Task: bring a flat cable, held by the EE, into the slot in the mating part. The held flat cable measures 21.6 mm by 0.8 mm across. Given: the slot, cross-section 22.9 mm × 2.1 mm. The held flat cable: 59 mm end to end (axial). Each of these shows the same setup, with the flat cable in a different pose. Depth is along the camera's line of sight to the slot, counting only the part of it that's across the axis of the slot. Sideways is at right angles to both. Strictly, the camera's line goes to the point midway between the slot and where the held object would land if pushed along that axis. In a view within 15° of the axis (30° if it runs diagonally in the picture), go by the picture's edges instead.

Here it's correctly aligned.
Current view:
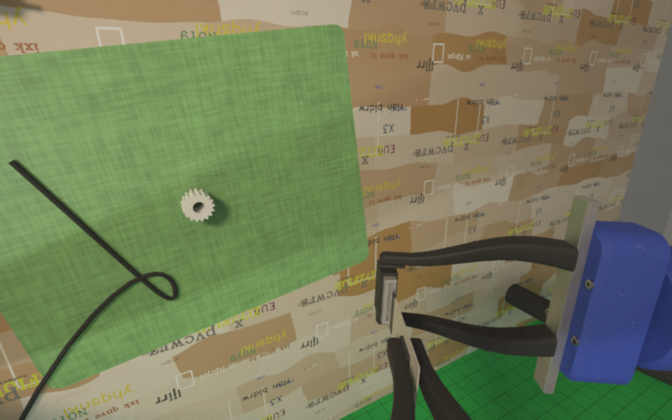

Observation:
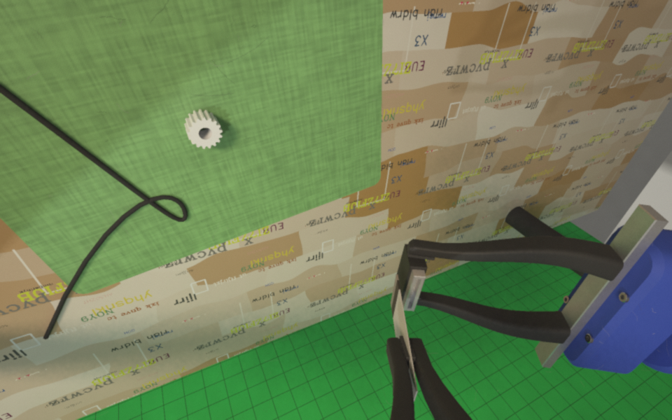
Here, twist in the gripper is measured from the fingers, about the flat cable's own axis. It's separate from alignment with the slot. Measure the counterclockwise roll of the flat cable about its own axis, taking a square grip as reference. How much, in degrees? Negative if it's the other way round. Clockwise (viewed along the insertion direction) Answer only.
0

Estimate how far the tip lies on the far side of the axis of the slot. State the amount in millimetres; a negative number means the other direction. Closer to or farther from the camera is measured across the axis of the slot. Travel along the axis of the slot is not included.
-8

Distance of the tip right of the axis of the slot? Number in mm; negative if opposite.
-10

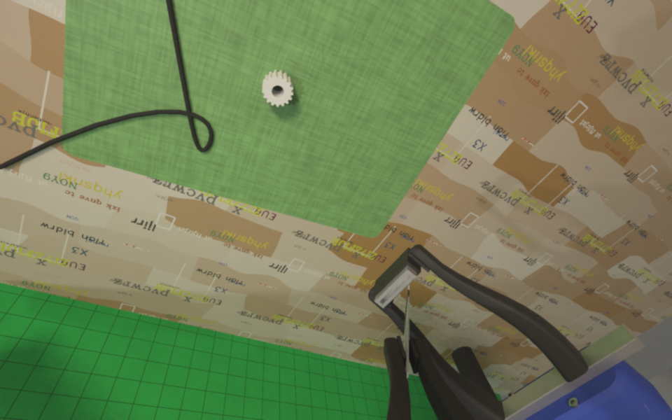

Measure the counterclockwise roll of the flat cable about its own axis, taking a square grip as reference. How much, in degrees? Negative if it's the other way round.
1

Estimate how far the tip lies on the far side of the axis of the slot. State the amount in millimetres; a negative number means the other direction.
7

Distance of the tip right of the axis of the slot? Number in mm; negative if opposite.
7

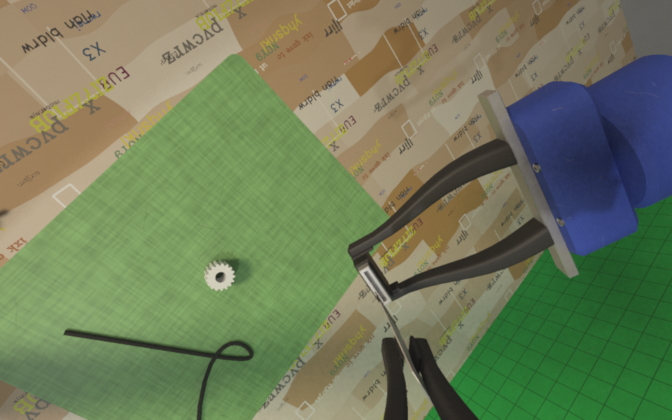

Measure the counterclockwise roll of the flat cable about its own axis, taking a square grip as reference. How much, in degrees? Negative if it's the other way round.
32

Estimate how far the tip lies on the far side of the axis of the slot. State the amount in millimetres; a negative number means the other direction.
5

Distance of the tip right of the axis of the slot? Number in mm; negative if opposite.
1

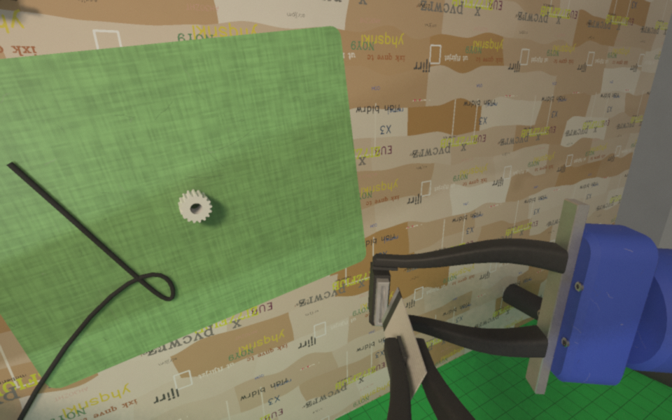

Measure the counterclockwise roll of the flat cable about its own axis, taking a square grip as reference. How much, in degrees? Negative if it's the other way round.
-19

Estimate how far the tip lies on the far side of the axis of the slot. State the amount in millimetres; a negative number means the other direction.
-2

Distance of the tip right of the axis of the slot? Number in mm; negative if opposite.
4

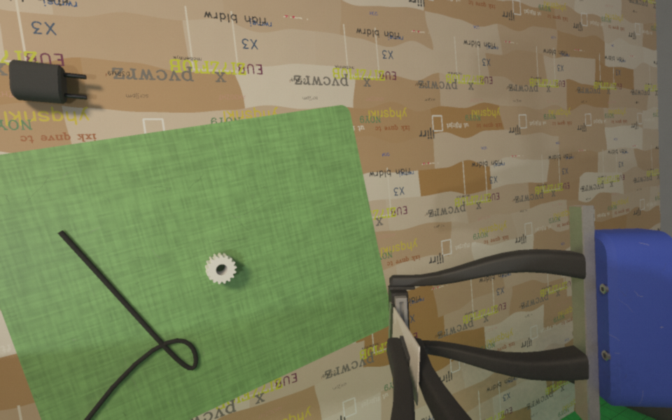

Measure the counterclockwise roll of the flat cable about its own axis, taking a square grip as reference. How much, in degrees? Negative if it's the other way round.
0

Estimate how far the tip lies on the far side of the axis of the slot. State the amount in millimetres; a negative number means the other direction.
-4

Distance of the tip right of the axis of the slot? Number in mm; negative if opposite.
-6
